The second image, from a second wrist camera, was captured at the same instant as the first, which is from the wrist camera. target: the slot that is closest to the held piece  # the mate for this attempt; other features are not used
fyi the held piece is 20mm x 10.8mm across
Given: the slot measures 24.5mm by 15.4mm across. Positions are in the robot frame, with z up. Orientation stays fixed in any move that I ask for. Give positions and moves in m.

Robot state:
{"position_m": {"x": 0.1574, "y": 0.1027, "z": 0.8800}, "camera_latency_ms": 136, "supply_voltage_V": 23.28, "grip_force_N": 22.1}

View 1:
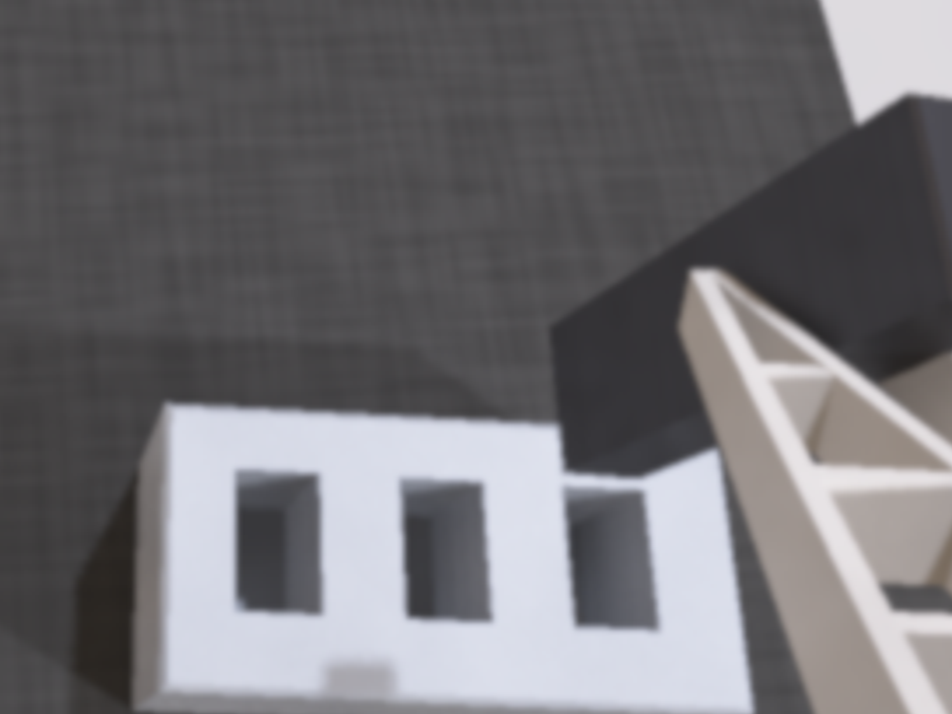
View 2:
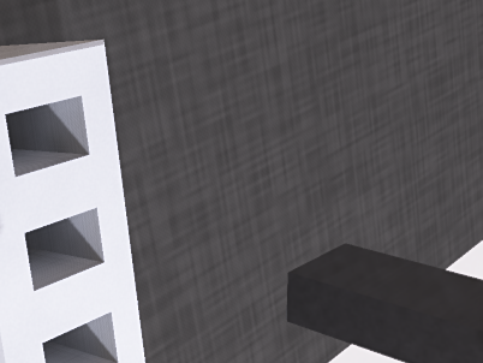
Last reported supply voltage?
23.28 V

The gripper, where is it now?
{"x": 0.1574, "y": 0.1027, "z": 0.8800}

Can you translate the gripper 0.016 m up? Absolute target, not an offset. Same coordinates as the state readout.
{"x": 0.1574, "y": 0.1027, "z": 0.8960}

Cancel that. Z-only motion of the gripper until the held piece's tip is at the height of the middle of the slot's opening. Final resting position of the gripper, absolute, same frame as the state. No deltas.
{"x": 0.1574, "y": 0.1027, "z": 0.8095}
